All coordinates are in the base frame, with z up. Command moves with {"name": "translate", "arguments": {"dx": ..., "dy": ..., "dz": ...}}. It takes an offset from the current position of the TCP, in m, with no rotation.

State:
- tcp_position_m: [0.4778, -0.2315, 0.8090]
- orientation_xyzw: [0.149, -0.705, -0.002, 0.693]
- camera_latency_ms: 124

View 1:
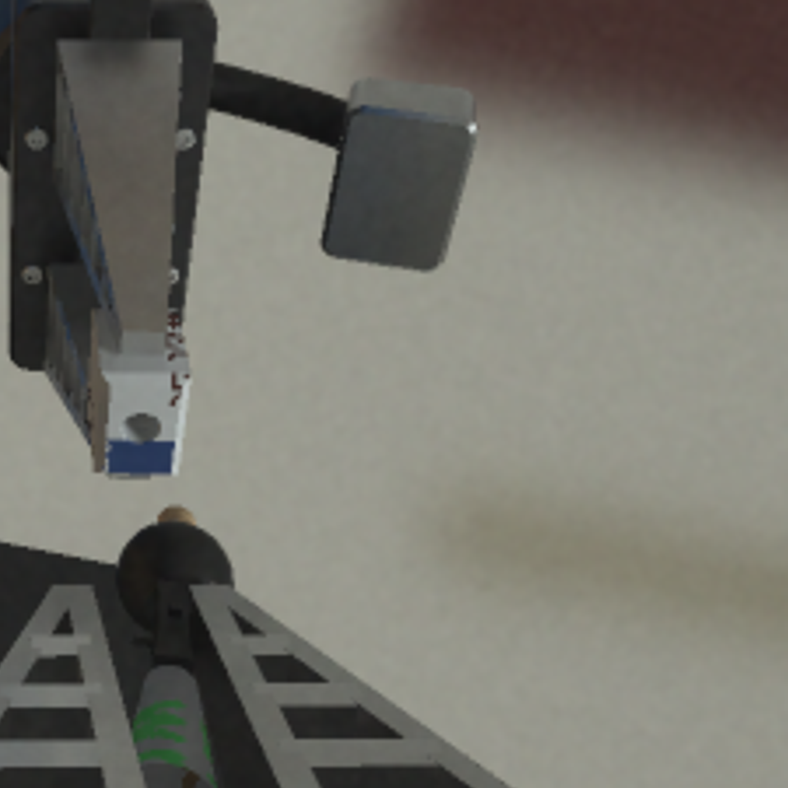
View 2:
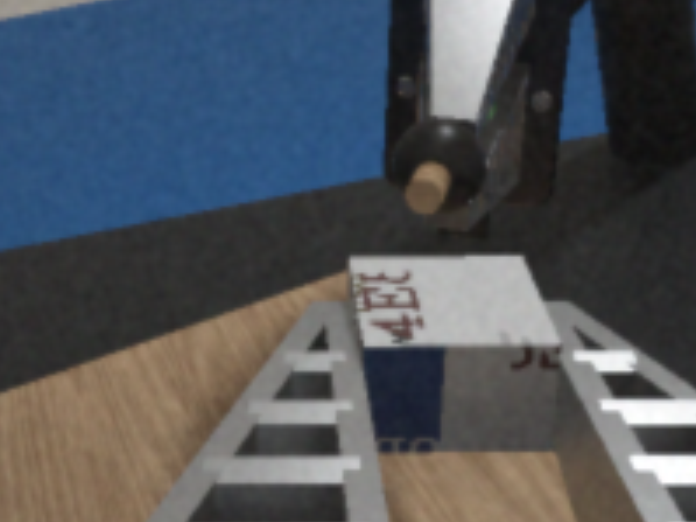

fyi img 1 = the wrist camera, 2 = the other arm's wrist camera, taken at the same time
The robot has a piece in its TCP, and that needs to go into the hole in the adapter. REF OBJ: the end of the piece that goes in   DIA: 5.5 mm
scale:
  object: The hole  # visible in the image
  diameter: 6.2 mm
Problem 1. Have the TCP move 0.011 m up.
{"name": "translate", "arguments": {"dx": 0.0000, "dy": 0.0000, "dz": 0.0110}}
